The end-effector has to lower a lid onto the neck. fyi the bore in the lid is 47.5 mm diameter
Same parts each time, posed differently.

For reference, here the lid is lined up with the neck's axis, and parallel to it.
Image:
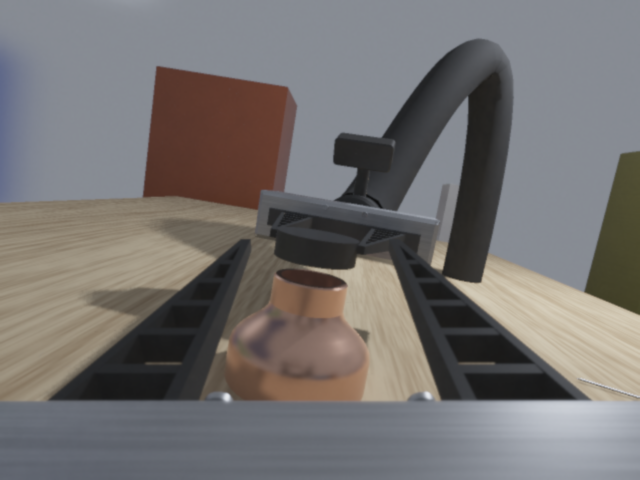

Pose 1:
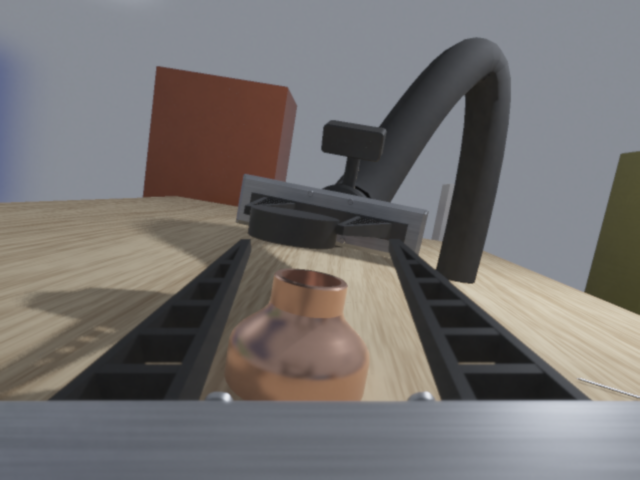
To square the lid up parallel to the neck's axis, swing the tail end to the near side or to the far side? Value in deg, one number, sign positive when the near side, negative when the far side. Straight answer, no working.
0
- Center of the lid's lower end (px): [291, 239]

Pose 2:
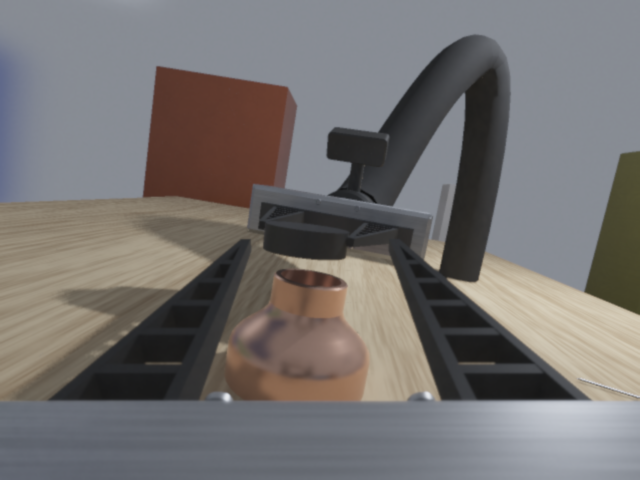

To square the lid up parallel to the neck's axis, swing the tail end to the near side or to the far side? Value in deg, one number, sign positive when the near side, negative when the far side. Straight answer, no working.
1
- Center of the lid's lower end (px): [304, 252]

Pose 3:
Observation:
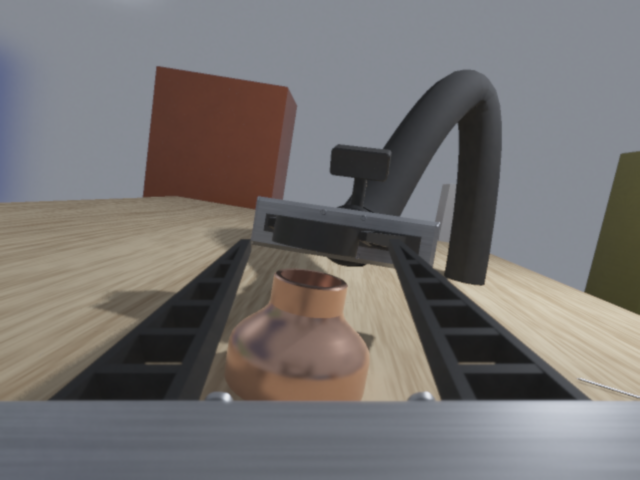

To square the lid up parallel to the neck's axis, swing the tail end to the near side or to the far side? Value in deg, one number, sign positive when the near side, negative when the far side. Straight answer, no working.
6
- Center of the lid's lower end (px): [313, 248]

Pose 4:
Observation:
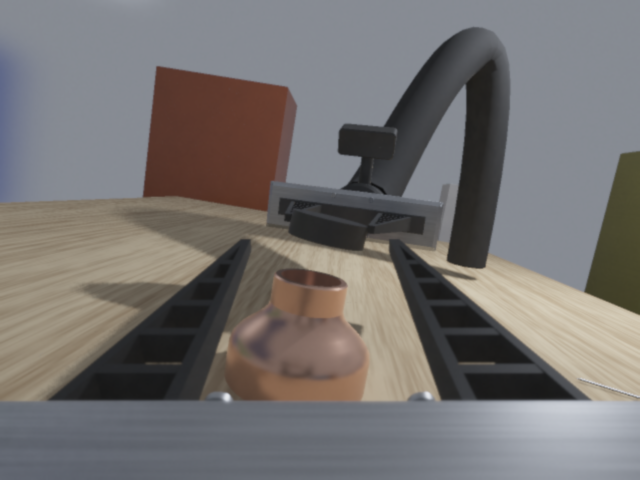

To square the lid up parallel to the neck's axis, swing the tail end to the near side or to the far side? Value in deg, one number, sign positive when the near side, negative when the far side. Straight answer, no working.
1
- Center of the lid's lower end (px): [325, 240]
